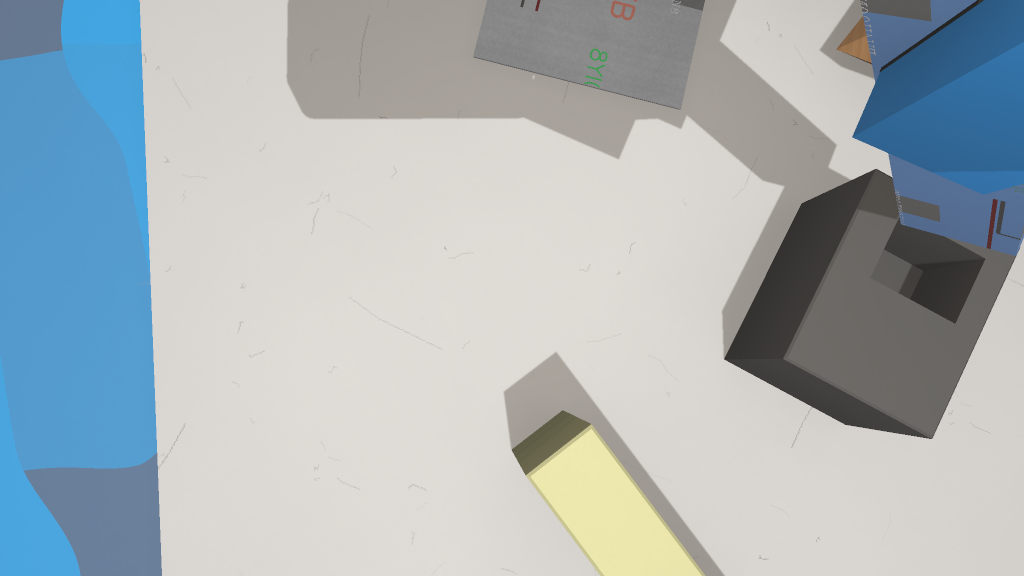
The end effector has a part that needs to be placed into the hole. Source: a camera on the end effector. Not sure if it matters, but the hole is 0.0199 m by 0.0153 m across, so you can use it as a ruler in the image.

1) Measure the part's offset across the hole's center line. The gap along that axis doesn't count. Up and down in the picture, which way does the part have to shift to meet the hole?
Down
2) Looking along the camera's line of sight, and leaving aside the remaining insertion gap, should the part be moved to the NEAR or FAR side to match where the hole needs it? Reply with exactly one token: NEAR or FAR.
FAR
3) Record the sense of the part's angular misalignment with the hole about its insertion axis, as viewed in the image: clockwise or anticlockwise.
anticlockwise
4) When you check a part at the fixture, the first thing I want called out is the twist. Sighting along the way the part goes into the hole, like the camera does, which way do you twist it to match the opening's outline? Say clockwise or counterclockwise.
clockwise
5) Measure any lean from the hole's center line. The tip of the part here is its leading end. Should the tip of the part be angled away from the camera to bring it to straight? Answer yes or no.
no
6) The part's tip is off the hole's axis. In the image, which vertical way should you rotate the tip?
Up
